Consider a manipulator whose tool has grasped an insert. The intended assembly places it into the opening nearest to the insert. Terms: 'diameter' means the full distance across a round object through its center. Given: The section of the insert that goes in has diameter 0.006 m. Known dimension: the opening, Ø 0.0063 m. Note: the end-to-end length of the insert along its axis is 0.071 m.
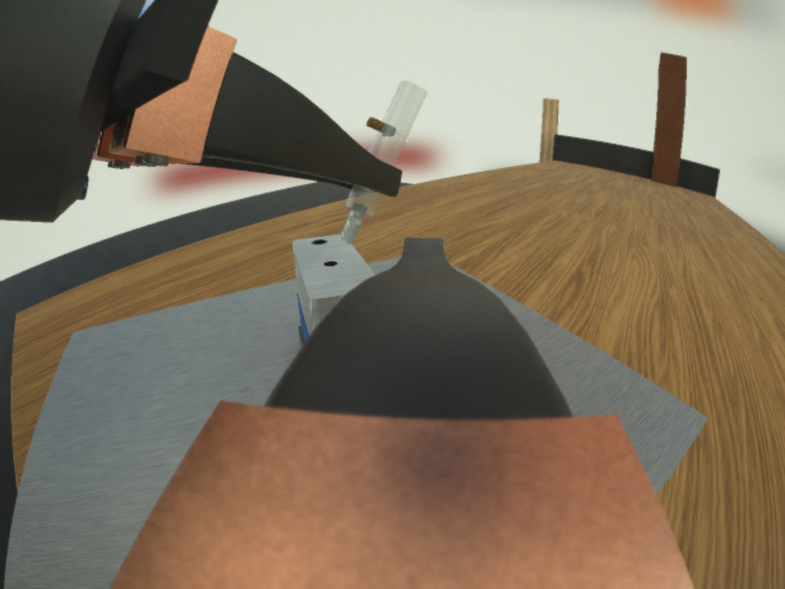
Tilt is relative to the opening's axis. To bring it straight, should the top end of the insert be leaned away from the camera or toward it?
Lean it 7 degrees toward the camera.

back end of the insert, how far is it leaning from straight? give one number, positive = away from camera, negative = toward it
+7°

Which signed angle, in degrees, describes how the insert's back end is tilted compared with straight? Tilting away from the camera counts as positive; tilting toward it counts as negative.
+7°

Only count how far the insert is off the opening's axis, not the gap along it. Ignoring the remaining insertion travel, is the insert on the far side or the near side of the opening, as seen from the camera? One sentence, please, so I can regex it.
It is on the near side.

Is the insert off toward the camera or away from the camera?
toward the camera

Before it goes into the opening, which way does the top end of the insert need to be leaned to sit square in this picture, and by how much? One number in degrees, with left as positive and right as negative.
25°

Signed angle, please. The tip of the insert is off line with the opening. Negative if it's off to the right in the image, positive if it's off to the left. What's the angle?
25°

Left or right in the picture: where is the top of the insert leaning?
Right

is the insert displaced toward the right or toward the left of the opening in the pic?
toward the right

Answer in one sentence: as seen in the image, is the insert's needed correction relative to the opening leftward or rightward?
Its needed correction is leftward.
